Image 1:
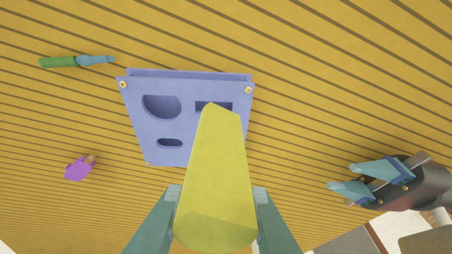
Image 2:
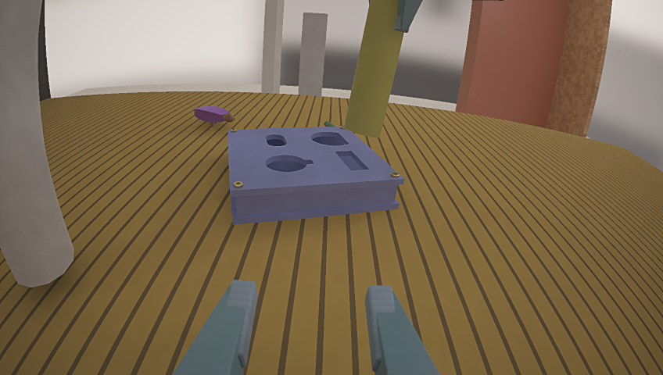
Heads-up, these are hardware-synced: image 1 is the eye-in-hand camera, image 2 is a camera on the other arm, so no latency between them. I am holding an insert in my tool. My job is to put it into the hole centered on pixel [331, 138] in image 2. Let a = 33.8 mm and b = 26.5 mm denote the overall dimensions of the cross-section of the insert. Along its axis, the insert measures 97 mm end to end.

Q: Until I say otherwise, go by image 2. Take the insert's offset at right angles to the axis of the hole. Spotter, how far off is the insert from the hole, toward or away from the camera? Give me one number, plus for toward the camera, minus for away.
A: +51.3 mm

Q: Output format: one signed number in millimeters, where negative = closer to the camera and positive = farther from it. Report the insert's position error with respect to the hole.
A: -51.3

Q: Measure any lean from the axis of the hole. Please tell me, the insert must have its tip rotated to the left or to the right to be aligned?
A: To the right.

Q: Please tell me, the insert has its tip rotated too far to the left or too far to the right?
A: Too far to the left.

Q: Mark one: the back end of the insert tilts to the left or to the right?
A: right

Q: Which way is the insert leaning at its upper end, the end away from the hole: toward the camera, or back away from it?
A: Back away from it

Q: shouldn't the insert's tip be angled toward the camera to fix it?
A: no

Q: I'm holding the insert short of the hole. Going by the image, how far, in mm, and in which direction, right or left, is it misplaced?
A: 27.8 mm, right
